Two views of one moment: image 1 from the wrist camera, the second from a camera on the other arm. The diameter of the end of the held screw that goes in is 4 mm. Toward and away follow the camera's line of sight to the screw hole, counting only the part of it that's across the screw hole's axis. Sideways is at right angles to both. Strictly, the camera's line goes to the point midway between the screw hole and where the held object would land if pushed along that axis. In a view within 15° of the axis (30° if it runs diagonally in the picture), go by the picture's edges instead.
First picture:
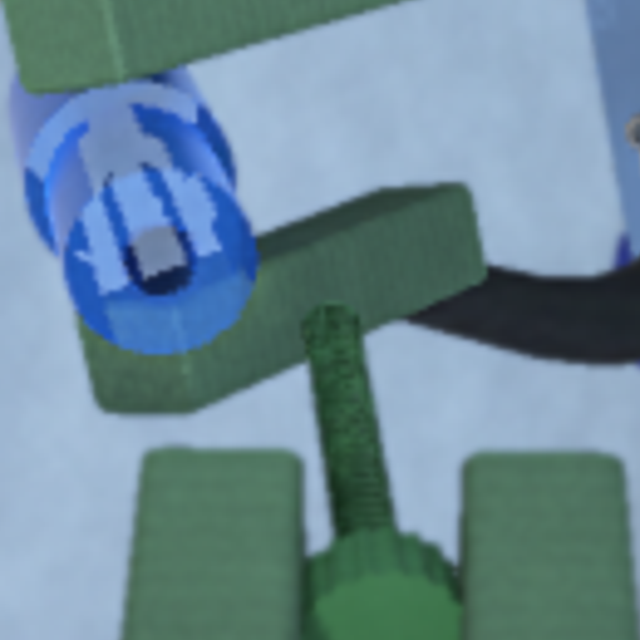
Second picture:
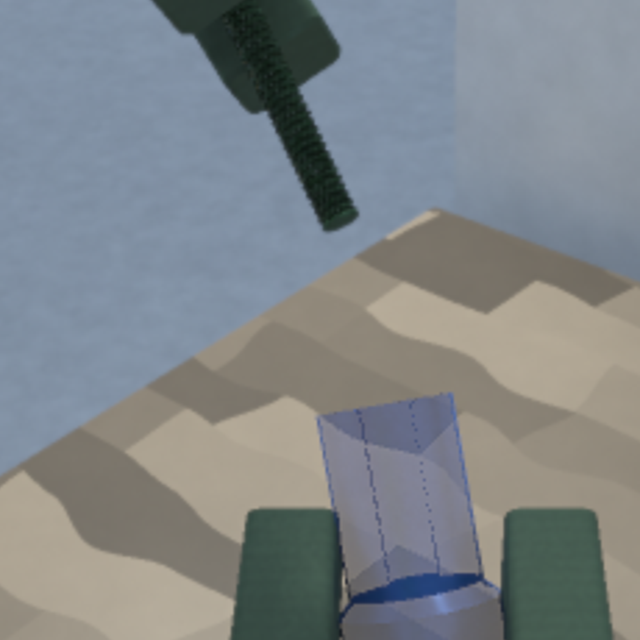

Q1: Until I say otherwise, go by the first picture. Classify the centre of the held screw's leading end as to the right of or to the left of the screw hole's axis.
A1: right

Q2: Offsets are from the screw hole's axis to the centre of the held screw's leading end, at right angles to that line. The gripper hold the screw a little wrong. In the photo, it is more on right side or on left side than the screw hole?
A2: Right side

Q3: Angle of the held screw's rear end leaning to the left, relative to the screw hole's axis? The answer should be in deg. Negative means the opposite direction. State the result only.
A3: 11

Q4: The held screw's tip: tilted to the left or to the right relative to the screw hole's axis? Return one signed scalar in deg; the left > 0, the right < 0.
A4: -11

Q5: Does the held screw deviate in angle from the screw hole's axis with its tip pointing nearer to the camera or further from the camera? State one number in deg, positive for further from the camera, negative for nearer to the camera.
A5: -14
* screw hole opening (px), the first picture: [161, 263]
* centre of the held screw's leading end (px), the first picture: [330, 323]
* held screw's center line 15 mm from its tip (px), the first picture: [354, 467]
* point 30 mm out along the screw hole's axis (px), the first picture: [219, 413]
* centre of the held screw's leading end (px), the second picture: [341, 223]
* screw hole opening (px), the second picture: [384, 404]
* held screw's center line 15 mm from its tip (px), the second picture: [275, 84]
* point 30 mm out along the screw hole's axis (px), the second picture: [333, 111]
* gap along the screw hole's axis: 1.75 cm
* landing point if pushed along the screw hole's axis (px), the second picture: [373, 405]
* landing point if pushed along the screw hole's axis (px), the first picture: [287, 245]

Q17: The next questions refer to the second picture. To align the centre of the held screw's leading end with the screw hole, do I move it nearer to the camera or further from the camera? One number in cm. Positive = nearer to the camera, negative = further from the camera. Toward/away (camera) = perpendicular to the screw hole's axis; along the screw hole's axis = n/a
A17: -0.92

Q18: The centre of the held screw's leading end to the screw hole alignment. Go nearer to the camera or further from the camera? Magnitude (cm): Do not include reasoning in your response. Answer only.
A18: 0.92 cm further
